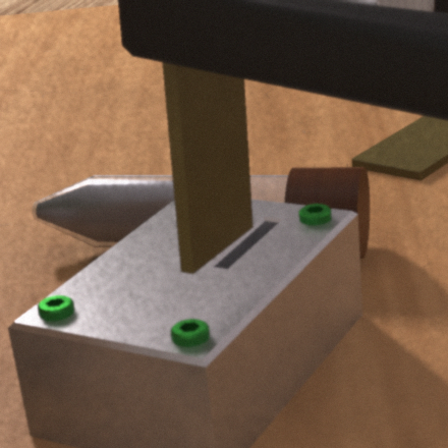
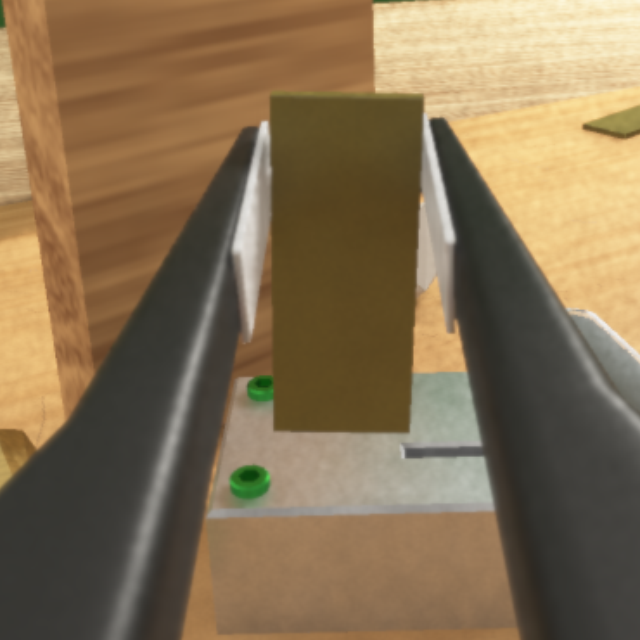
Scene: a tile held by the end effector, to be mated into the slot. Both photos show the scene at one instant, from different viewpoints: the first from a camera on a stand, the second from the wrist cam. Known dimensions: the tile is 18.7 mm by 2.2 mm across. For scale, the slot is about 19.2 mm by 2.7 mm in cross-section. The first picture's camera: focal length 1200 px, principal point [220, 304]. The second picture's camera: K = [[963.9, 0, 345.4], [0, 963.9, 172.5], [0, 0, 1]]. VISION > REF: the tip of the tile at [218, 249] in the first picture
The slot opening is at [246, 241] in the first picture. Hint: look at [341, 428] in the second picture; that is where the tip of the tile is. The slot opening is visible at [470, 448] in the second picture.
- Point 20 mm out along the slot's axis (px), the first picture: [235, 128]
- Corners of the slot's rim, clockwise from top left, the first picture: [211, 265], [264, 218], [278, 219], [226, 267]
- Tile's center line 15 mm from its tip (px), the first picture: [211, 155]
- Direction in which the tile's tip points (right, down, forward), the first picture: [0.07, 0.90, 0.43]
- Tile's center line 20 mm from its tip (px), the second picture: [343, 299]
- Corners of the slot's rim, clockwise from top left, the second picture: [404, 444], [534, 441], [537, 452], [405, 456]
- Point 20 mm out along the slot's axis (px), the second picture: [471, 326]
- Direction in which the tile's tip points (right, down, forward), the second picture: [-0.01, 0.94, 0.34]
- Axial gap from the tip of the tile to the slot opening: 7.8 mm
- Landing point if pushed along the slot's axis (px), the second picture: [343, 476]
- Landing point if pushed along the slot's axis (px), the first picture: [223, 295]
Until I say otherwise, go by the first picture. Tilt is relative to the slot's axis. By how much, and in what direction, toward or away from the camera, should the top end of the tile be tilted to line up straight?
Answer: 2° toward the camera
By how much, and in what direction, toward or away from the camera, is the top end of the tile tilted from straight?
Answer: 2° away from the camera
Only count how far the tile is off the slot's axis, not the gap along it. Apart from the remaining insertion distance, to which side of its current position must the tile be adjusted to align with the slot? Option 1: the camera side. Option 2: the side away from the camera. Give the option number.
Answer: 2
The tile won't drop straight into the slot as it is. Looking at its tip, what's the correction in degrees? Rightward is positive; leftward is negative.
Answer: +2°
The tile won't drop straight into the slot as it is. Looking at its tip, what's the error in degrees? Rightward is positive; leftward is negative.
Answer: -2°
